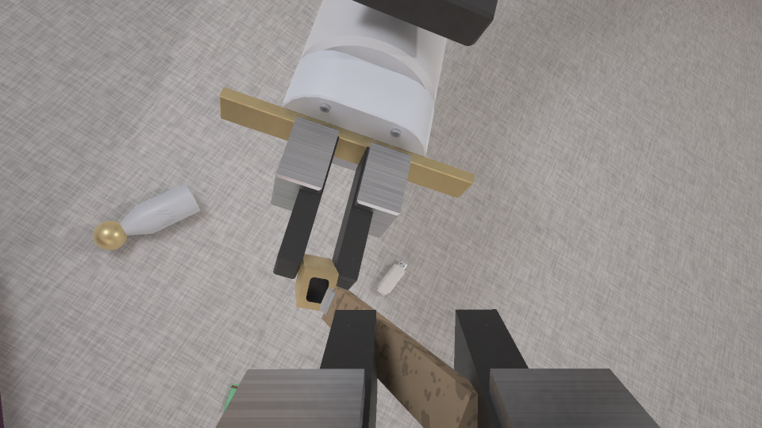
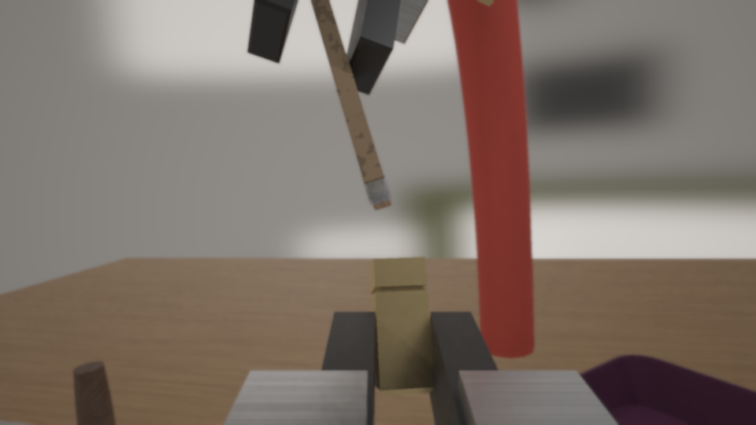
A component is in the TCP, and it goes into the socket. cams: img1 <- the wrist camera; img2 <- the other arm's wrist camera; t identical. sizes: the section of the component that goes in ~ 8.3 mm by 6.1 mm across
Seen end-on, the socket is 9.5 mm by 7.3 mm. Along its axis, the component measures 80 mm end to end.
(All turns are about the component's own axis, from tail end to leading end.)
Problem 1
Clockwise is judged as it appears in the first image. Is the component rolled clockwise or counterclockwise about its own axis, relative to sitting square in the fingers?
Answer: Clockwise

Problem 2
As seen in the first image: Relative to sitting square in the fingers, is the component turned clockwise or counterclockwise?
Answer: Clockwise

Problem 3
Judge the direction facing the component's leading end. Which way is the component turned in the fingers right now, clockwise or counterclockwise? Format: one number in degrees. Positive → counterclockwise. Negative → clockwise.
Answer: 26
